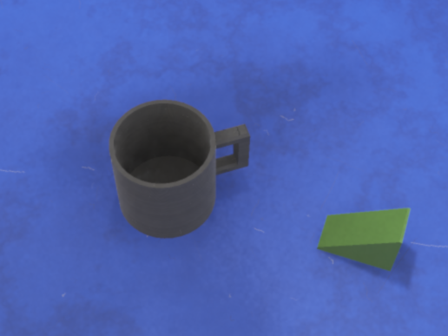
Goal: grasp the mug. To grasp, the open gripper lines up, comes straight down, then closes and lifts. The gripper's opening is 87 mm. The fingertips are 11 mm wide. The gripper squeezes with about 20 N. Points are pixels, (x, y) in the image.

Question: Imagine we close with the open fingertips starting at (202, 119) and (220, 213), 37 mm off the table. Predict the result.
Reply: It's held firmly, and lifts cleanly.
